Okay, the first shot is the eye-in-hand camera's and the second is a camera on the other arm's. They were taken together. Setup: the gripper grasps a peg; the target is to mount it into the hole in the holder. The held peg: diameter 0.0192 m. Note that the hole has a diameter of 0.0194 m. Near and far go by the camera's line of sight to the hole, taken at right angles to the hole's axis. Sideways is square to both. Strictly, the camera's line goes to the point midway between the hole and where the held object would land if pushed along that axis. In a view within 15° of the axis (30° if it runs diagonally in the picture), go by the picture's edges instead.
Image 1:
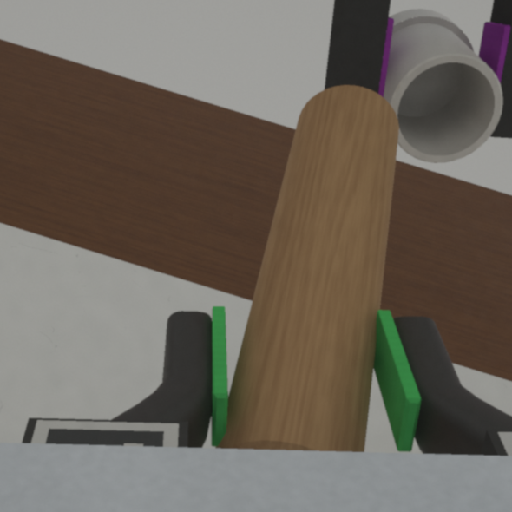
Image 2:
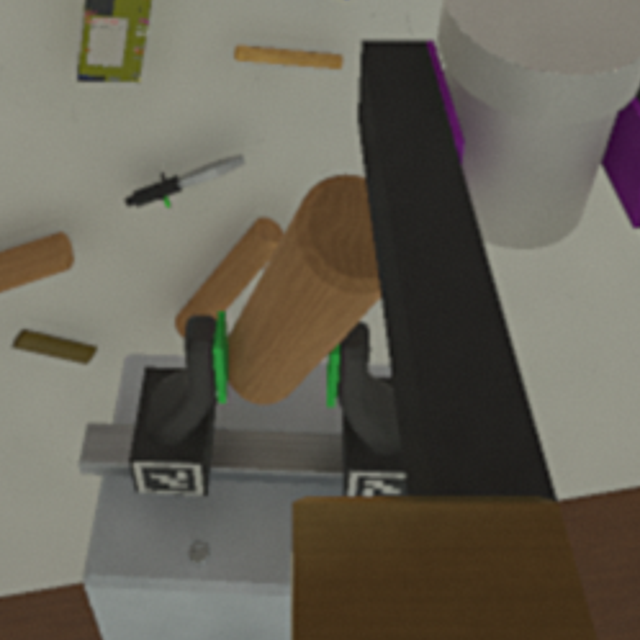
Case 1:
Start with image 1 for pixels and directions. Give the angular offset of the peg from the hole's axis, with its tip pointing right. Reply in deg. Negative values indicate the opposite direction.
+18
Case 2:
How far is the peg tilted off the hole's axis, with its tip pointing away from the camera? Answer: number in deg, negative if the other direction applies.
-5
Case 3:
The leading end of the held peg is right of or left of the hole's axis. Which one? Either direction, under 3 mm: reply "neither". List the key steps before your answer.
Tip at [348, 125], hole at [445, 110]
Gap along the axis ≈ 11.4 mm
Pushed straight in, it lands at [340, 107]
Its miss has a component of 88.8 px left
Scale that way ≈ 5.17 px/mm
Offset = 88.8 / 5.17 = 17.2 mm
=> Left
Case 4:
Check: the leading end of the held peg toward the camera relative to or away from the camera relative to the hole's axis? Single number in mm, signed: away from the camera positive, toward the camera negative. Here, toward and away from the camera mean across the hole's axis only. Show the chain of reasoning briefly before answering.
Image 1: tip at [348, 125], hole at [445, 110]
Image 2: tip at [357, 227], hole at [505, 184]
Let g be the gap along the axis, d the offset away from image 1's camera, and s the offset to the right in image 1
s ≈ -17.2 mm
In image 1 it looks -9.1 mm out along the axis: 0.39 g + 0.92 d + 0.11 s = -9.1
In image 2 it looks 13.1 mm out along the axis: 0.65 g - 0.73 d + 0.21 s = 13.1
Solving: g = 11.5 mm, d = -12.7 mm
=> -12.7
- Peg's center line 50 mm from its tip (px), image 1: [316, 303]
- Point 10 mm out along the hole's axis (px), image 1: [457, 126]
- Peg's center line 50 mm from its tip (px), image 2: [293, 317]
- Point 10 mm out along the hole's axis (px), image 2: [495, 225]
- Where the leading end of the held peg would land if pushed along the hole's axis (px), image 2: [361, 180]
